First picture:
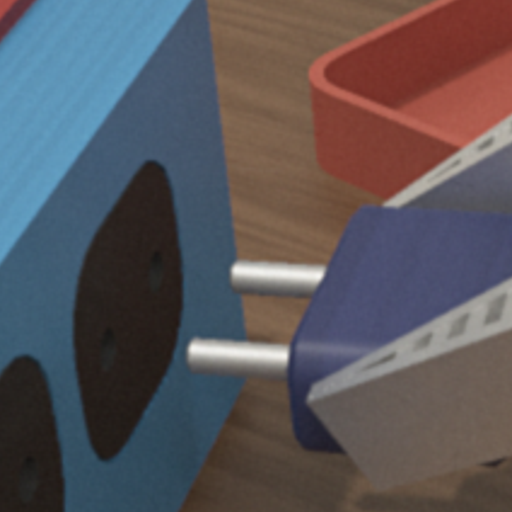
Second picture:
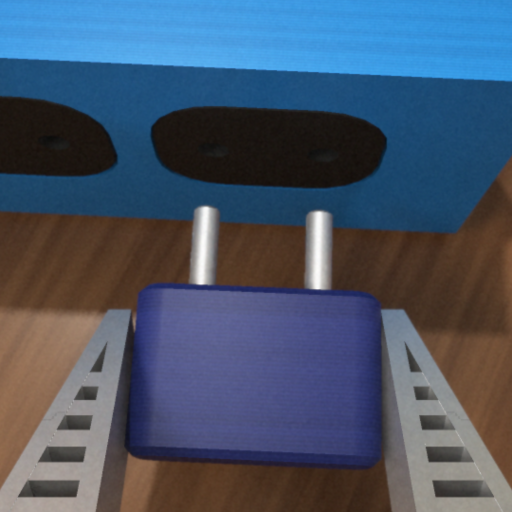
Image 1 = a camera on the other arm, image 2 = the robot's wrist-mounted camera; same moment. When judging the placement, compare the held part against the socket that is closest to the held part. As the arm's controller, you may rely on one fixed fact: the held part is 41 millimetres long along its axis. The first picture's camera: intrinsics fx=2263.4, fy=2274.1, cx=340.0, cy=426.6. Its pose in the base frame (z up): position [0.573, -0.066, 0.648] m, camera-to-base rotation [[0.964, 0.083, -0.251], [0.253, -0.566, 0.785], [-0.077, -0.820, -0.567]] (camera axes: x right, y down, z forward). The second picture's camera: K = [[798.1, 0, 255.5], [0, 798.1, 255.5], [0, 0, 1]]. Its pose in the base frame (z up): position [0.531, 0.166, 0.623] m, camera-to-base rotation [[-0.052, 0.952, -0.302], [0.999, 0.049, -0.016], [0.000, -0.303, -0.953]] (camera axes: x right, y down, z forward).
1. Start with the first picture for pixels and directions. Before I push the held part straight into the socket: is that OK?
Yes. It's lined up and straight, so guide it straight in.

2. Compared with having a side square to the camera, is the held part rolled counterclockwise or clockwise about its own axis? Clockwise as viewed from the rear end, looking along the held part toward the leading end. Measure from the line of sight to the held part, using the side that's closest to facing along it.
Counterclockwise
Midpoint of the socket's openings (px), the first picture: (132, 309)
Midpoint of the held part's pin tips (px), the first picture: (212, 315)
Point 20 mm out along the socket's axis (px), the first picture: (280, 321)
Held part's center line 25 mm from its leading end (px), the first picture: (402, 328)
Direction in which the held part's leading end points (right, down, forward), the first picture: [-0.97, -0.08, 0.24]
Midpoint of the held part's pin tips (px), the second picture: (263, 211)
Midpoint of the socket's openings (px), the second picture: (268, 152)
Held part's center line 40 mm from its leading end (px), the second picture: (252, 454)
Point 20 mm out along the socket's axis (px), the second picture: (262, 262)
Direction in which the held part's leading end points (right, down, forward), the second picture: [0.04, -0.95, 0.30]
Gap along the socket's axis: 11.0 mm
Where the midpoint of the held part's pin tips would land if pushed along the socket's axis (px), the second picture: (266, 152)
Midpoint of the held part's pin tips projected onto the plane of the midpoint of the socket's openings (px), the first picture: (131, 309)

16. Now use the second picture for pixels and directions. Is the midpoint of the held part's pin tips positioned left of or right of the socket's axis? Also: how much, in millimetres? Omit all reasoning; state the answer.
Left, 0.3 mm
